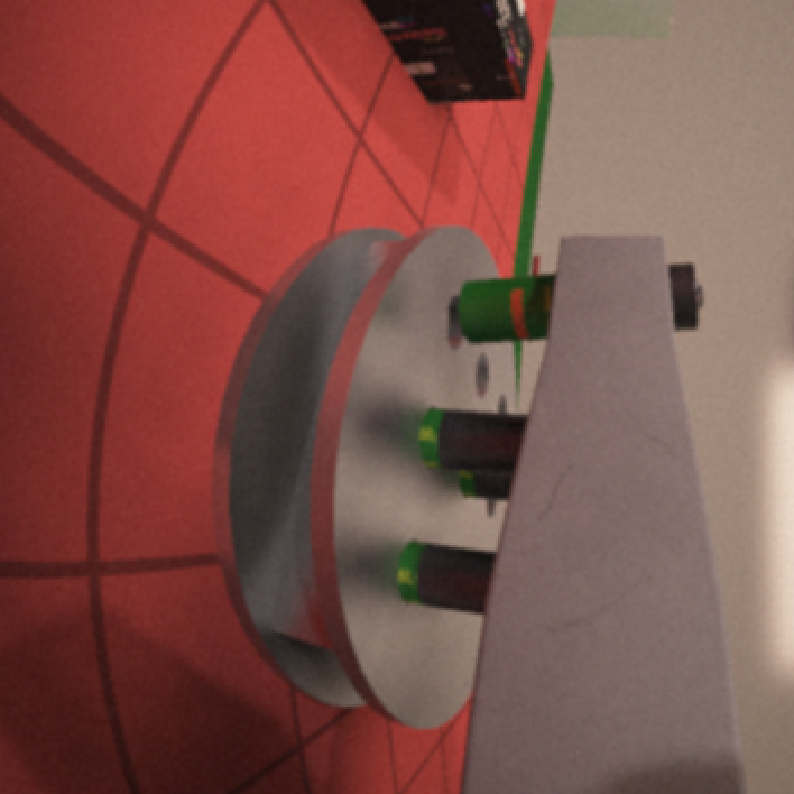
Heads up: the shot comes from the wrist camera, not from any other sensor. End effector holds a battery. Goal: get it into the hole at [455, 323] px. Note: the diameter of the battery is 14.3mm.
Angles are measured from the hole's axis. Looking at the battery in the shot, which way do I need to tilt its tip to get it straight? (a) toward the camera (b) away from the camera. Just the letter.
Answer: a

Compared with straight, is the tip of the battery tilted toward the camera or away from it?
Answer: The tip is tilted 4° away from the camera.

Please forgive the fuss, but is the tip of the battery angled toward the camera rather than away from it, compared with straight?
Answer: No

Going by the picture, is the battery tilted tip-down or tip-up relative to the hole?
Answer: tip-down

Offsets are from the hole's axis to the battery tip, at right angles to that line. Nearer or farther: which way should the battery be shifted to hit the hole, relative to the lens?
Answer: Farther

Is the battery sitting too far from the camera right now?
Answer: No

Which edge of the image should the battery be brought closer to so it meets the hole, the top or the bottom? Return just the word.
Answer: bottom
